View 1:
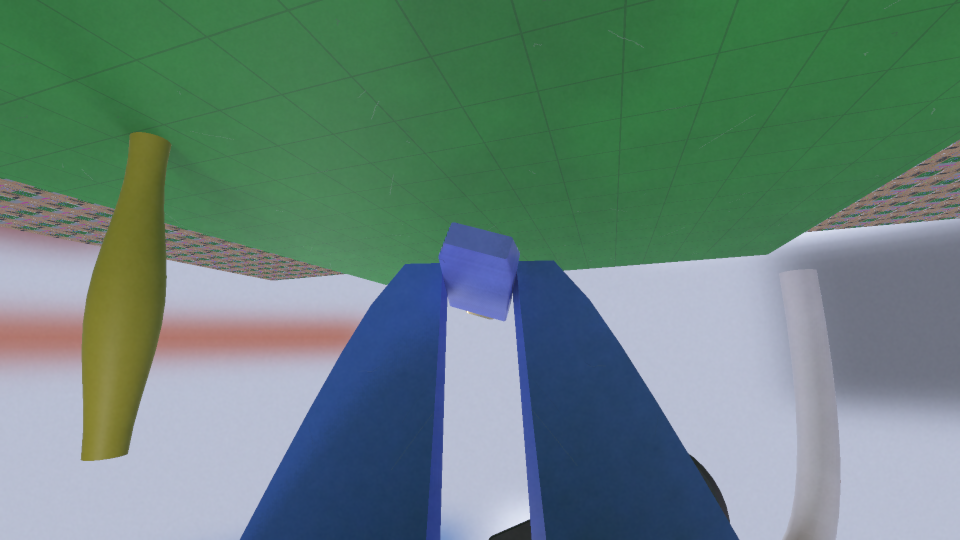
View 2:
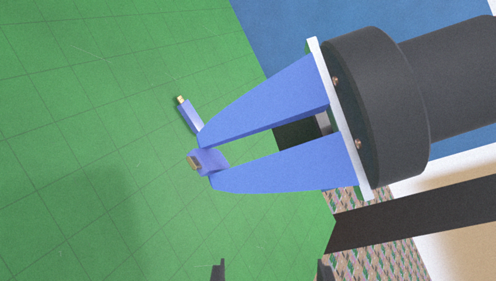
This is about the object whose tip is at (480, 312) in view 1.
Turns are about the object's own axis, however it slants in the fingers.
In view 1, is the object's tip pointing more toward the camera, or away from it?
Away
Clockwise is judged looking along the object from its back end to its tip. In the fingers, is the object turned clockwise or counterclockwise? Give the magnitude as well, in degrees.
18° clockwise
